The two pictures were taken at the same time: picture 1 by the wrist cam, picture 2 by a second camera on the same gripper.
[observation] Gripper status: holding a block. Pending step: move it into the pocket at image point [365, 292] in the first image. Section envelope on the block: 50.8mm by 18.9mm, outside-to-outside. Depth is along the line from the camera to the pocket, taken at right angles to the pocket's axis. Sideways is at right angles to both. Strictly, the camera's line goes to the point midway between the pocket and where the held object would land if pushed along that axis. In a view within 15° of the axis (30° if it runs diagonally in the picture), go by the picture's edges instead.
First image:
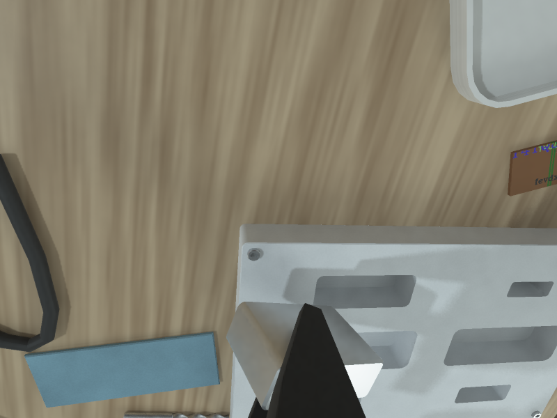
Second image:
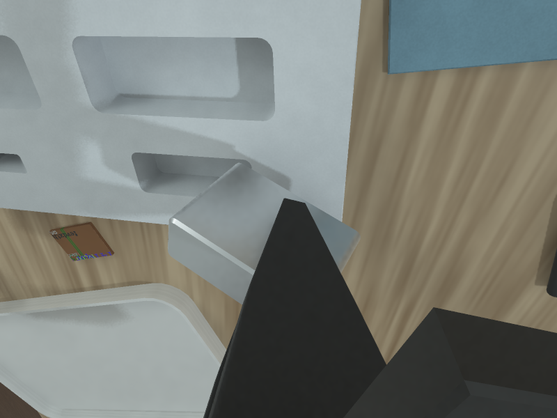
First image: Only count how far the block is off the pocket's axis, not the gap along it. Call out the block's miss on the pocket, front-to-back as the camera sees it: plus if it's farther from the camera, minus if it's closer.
-19 mm
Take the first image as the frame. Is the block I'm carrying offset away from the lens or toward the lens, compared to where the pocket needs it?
It's offset toward the lens.
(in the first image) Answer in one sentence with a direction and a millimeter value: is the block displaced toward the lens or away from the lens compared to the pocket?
It is displaced 19 mm toward the lens.
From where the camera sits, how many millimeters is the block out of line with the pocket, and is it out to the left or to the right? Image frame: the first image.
41 mm, to the left
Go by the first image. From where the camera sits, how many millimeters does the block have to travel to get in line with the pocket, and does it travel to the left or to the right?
41 mm, to the right
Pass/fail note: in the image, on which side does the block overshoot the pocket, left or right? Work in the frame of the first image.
Left
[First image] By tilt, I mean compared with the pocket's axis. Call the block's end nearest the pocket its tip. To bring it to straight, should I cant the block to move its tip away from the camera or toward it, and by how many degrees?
Tip away from the camera, 7°
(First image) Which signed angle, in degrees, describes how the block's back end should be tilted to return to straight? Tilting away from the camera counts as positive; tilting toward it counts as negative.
-7°
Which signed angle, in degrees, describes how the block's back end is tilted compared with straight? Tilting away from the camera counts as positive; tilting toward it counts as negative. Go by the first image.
+7°
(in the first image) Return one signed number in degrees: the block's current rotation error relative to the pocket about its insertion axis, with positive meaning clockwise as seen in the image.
18
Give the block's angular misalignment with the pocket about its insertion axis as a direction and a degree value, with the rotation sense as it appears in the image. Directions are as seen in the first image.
clockwise 18 deg
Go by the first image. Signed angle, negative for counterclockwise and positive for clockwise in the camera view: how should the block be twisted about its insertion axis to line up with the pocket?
-18°
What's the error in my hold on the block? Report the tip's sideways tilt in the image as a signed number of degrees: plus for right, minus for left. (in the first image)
-17°
